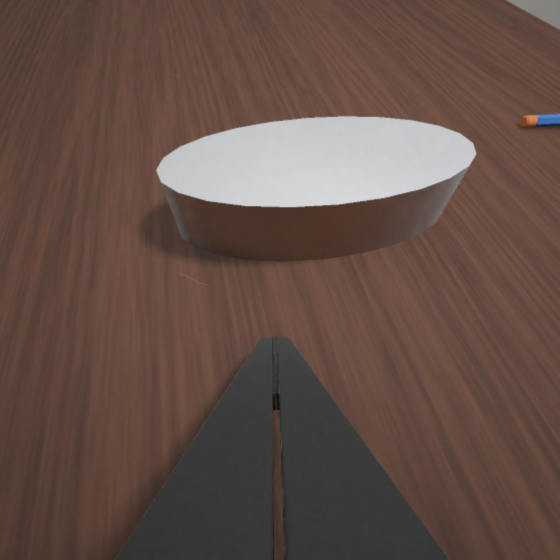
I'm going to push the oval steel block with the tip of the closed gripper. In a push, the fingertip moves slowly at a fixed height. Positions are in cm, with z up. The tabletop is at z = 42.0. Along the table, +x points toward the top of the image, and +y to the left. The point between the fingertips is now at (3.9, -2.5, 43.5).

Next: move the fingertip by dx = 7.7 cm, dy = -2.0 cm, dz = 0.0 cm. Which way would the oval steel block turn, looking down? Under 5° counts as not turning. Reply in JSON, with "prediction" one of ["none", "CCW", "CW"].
{"prediction": "none"}
